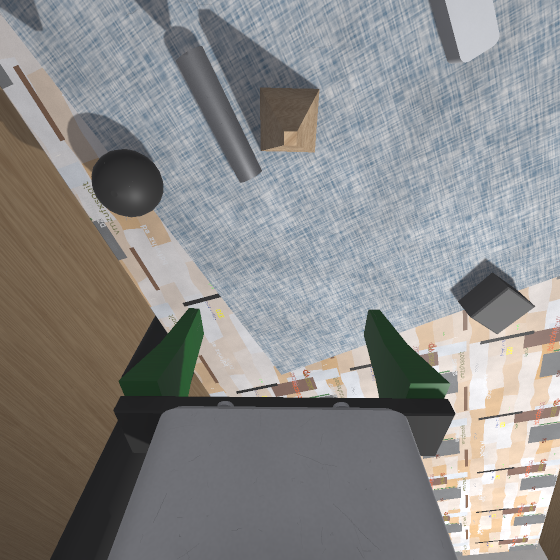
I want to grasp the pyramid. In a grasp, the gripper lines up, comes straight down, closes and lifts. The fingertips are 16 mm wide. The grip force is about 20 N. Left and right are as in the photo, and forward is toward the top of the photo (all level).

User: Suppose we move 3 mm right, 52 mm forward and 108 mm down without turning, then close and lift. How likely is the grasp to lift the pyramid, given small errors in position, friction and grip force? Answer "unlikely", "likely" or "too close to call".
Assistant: too close to call
